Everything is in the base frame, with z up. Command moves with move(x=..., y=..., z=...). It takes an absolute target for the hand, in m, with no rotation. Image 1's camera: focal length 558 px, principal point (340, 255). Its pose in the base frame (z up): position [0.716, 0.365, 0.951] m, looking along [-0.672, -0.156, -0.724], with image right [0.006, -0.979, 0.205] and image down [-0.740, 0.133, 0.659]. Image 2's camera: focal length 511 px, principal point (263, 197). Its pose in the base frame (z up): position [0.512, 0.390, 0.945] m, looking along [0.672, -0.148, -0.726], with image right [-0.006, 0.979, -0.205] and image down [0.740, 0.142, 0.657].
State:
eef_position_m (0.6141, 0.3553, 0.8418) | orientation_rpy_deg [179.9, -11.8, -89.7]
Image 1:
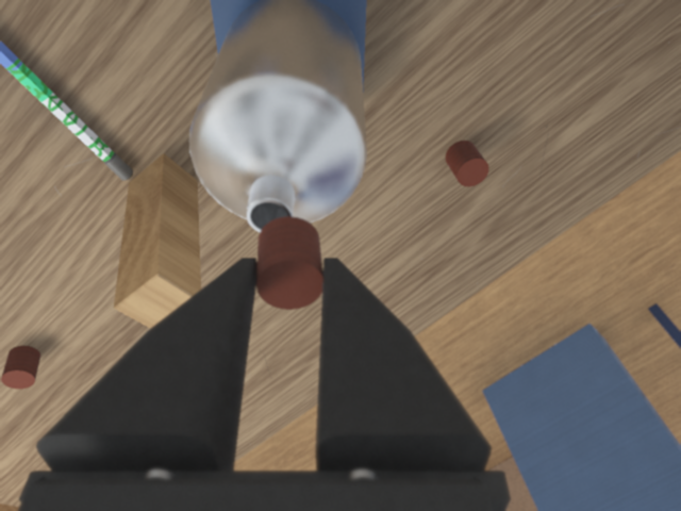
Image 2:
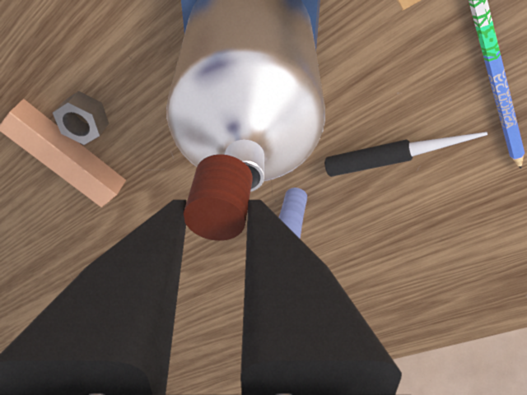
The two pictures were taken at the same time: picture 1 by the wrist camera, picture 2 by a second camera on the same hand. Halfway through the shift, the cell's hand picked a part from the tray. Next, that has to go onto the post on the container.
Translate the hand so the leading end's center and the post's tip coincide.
move(x=0.6188, y=0.3599, z=0.8360)

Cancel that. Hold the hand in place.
move(x=0.6141, y=0.3553, z=0.8418)
